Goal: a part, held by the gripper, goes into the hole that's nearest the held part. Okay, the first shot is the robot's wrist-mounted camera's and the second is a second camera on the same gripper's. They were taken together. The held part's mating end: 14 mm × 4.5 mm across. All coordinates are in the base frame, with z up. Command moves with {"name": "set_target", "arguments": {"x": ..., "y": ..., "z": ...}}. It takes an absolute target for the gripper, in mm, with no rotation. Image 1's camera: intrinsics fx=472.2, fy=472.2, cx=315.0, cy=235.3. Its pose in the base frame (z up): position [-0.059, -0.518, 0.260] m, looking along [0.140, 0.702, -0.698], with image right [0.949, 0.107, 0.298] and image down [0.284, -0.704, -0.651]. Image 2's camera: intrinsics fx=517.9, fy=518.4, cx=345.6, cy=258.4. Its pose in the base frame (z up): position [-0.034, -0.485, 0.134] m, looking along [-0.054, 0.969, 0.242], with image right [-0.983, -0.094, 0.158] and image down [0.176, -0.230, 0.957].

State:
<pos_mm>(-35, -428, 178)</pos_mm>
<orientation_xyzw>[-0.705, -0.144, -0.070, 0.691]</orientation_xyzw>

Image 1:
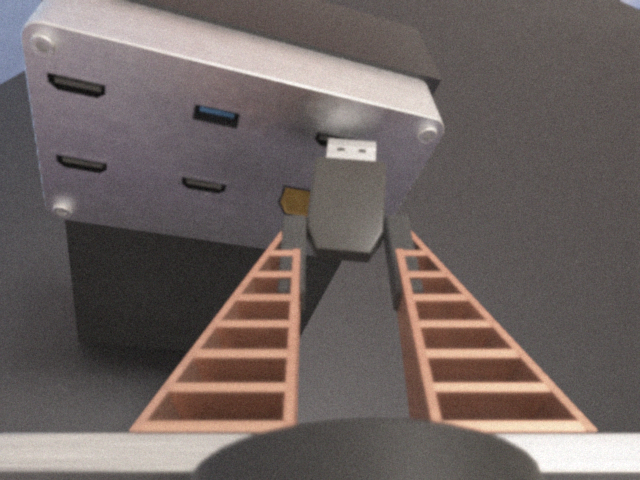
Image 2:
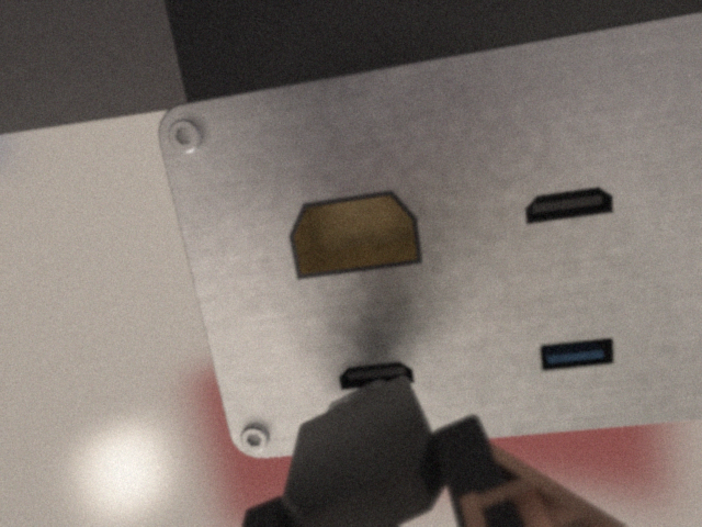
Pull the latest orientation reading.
[-0.705, -0.144, -0.070, 0.691]

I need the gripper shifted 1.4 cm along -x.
{"name": "set_target", "arguments": {"x": -49, "y": -428, "z": 178}}

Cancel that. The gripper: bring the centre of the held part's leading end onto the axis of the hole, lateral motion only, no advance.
{"name": "set_target", "arguments": {"x": -38, "y": -429, "z": 175}}
